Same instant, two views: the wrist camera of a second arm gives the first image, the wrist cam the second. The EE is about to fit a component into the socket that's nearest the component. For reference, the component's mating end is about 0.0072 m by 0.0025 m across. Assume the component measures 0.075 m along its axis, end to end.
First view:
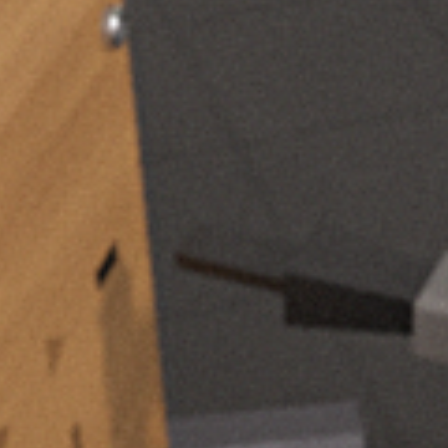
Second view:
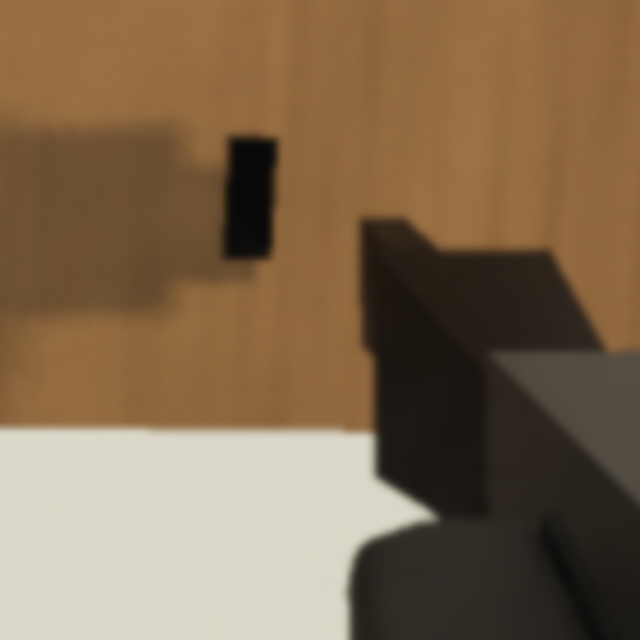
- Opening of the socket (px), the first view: [106, 265]
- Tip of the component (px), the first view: [186, 244]
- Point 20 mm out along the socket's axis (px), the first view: [256, 284]
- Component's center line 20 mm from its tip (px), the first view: [334, 279]
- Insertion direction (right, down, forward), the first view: [-0.97, -0.13, 0.21]
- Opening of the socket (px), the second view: [250, 198]
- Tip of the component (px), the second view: [381, 278]
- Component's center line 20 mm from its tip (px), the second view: [488, 392]
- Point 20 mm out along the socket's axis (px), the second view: [348, 335]
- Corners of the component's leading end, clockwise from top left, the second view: [358, 215], [403, 214], [404, 342], [359, 342]
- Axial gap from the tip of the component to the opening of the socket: 11.0 mm
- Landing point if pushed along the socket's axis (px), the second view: [324, 207]
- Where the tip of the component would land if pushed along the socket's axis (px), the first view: [104, 234]
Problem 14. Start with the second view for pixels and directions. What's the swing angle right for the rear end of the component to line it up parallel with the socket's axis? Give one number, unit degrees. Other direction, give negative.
3
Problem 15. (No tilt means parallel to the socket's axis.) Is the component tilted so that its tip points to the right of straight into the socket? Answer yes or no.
yes
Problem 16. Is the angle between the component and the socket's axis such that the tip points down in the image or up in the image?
Down
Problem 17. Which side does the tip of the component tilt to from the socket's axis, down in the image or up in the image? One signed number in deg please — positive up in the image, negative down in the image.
-7
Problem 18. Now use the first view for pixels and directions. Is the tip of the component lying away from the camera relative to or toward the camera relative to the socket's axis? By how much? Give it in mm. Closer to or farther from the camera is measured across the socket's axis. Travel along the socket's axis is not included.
Toward, 2.2 mm
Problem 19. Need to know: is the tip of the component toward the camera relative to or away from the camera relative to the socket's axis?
Toward
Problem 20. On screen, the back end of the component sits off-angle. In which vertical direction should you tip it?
Up
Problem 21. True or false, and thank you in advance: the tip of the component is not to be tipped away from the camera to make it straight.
True
